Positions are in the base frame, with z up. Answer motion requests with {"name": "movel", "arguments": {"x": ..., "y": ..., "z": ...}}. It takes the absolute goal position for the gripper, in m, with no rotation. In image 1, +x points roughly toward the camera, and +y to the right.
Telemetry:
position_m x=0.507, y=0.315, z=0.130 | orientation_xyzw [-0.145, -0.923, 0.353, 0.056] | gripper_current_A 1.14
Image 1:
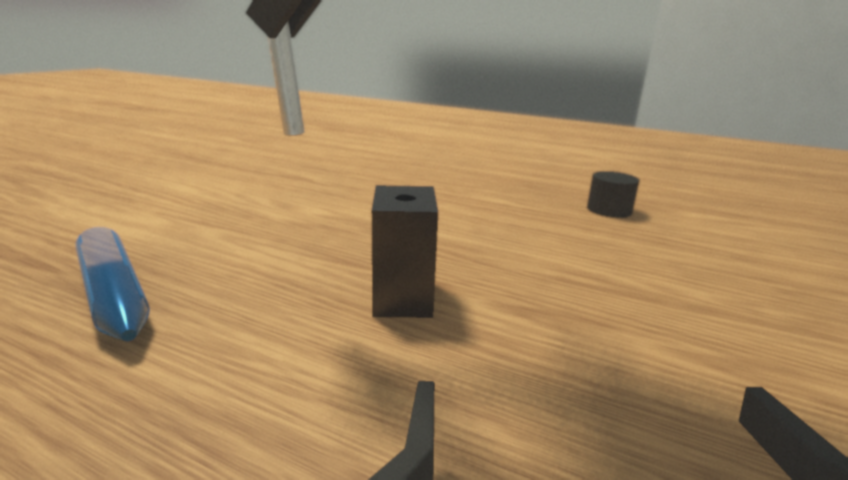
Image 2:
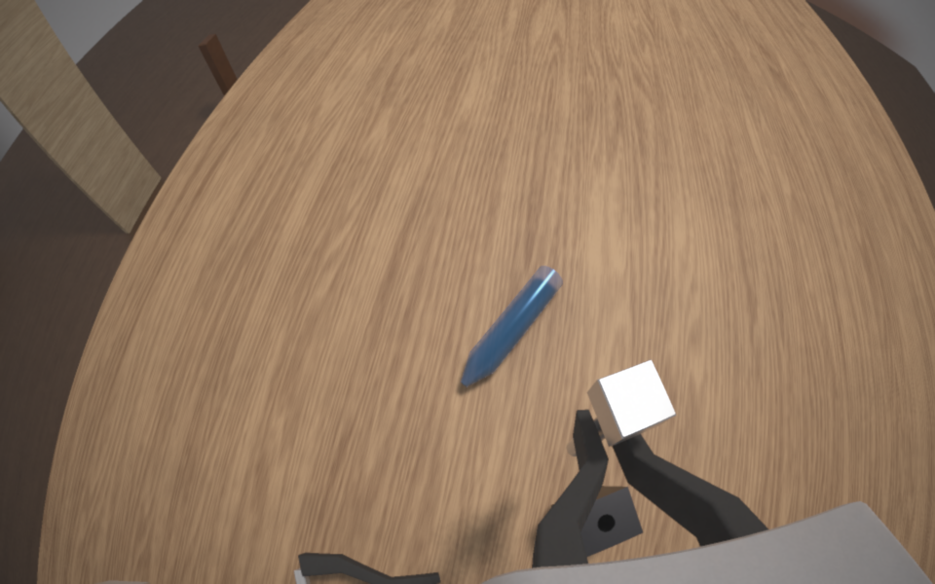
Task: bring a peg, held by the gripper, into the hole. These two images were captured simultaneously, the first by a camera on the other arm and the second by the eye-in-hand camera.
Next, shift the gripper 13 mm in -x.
{"name": "movel", "arguments": {"x": 0.494, "y": 0.315, "z": 0.130}}

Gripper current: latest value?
1.14 A
